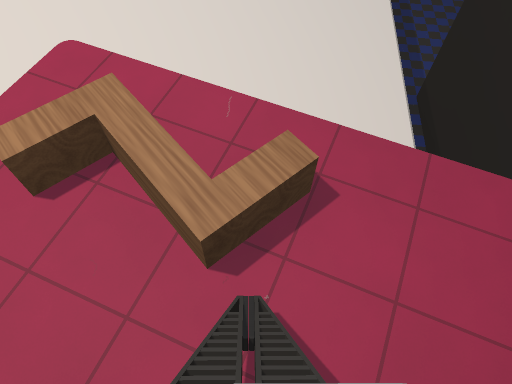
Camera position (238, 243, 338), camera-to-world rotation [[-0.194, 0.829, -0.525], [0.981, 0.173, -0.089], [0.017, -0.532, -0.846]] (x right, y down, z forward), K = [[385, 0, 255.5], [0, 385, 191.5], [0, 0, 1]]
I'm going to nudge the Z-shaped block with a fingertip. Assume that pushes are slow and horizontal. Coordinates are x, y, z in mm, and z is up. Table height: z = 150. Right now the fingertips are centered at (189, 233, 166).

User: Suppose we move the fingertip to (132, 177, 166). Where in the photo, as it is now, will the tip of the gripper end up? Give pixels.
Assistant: (166, 176)

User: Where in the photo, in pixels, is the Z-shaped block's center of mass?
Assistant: (156, 164)

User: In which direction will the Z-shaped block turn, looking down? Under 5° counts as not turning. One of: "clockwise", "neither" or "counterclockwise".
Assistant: neither

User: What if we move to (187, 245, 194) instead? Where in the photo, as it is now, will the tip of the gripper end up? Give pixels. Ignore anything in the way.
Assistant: (278, 282)
